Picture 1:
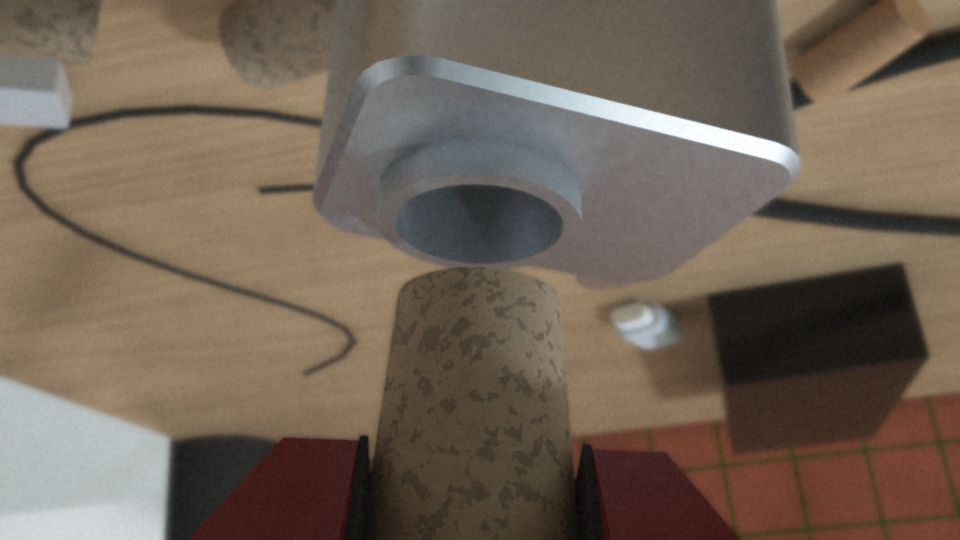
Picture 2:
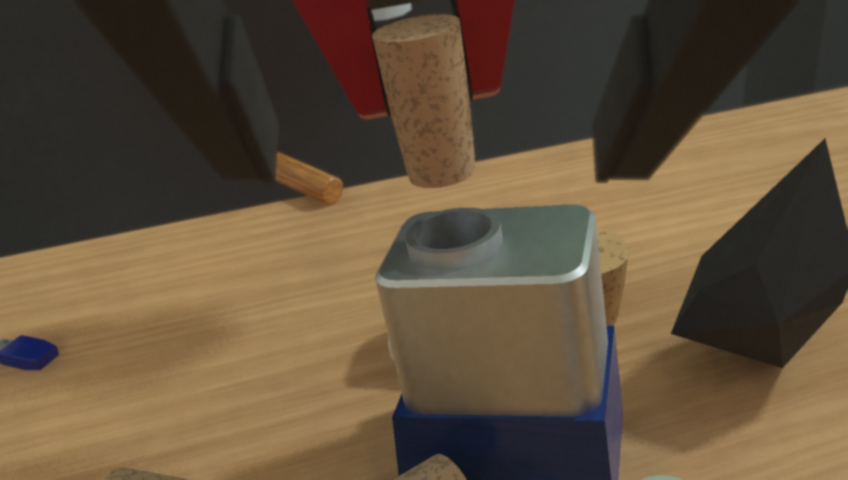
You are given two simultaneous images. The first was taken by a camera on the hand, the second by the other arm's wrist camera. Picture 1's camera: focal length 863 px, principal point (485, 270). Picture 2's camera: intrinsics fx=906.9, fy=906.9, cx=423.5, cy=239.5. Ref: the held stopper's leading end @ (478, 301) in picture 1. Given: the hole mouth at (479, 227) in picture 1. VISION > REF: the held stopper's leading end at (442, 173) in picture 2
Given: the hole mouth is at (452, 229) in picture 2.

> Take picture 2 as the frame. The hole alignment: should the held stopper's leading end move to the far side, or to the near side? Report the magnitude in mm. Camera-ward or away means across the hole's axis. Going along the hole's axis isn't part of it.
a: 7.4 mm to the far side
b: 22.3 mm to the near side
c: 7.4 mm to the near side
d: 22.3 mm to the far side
c
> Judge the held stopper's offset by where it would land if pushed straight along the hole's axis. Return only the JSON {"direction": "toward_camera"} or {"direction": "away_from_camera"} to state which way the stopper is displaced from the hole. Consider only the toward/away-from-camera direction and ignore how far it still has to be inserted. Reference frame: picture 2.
{"direction": "away_from_camera"}
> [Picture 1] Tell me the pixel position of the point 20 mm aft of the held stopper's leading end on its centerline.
(472, 489)
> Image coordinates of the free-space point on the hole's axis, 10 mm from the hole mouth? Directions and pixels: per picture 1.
(476, 303)
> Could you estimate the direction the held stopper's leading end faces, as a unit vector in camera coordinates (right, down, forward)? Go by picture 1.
[0.03, -0.91, 0.42]
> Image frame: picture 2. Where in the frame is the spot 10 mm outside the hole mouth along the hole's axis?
(446, 194)
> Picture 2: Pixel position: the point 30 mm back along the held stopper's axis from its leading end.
(421, 61)
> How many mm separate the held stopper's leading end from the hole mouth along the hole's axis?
12.8 mm
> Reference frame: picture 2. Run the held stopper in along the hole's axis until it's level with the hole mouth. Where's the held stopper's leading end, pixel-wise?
(450, 216)
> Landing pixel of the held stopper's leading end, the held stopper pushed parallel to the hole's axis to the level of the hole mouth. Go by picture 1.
(482, 197)
